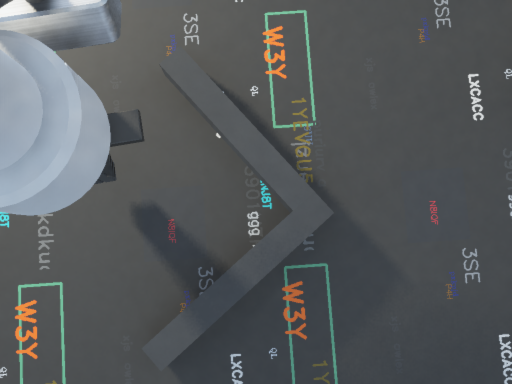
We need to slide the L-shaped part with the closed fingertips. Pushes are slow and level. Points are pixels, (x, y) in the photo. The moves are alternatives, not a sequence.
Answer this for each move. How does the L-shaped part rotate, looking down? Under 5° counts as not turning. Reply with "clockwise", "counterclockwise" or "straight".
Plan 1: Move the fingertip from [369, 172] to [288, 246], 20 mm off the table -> clockwise
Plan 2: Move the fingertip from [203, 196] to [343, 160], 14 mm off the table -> clockwise
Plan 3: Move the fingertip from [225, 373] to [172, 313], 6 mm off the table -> clockwise
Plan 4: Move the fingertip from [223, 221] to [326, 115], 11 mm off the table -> straight
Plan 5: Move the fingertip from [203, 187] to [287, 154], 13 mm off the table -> clockwise
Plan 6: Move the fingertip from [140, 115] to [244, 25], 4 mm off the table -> clockwise
